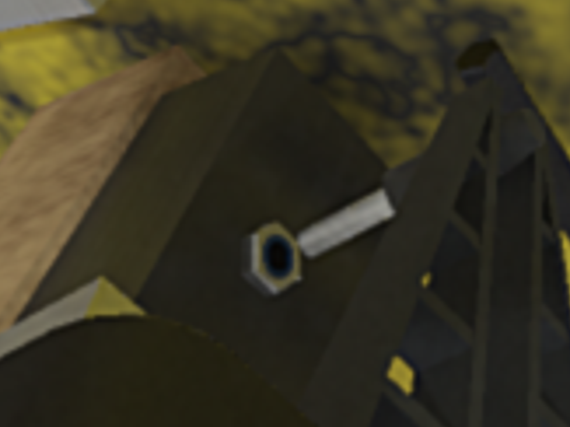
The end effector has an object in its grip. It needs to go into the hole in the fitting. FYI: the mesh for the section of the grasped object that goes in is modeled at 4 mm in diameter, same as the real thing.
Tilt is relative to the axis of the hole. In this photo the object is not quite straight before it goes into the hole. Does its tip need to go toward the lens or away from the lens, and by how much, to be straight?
Away from the lens, 9°

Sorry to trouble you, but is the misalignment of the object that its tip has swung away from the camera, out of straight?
No

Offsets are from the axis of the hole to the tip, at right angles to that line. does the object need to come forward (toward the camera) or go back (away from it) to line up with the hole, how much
back, 2.9 mm

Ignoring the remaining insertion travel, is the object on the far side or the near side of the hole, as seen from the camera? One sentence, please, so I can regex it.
It is on the near side.

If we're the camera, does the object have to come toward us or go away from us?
away from us

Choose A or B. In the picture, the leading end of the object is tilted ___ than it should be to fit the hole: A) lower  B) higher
A
